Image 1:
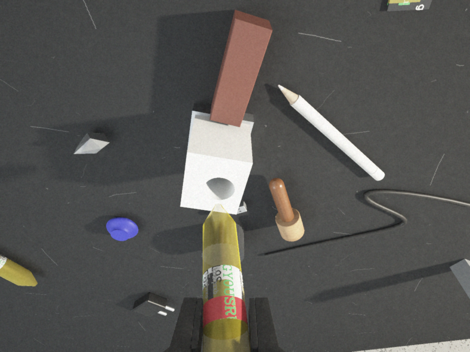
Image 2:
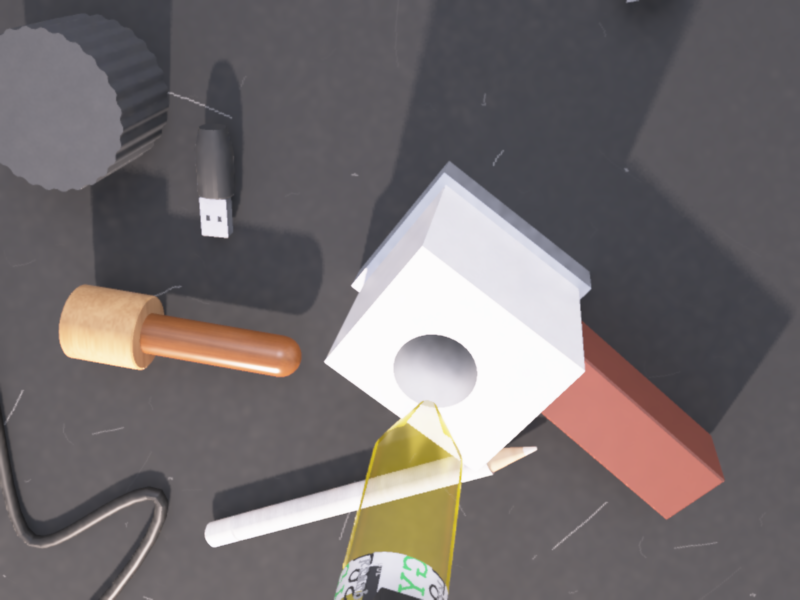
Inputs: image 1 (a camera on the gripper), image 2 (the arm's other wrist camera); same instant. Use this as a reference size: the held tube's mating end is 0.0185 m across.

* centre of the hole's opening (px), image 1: [219, 189]
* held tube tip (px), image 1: [218, 206]
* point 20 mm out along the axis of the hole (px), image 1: [217, 212]
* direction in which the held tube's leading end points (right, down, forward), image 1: [-0.09, -0.61, 0.79]
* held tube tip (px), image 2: [427, 408]
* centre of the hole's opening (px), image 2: [435, 371]
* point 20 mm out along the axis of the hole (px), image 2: [423, 419]
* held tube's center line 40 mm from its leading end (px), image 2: [400, 550]
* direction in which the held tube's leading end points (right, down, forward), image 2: [0.15, -0.52, 0.84]
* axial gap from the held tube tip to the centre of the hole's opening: 15.5 mm
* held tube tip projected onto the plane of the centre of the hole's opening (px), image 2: [436, 372]
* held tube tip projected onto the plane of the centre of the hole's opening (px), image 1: [219, 188]
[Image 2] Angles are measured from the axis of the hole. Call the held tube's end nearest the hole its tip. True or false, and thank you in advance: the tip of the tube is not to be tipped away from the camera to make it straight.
False
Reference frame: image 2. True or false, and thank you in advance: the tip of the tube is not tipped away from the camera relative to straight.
True
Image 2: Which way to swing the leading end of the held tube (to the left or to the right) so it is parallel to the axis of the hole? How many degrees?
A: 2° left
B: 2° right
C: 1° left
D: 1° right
B
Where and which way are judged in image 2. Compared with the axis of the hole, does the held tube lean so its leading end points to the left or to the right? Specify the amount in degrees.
left, 2°
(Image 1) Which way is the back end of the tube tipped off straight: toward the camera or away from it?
The back end is tipped toward the camera.
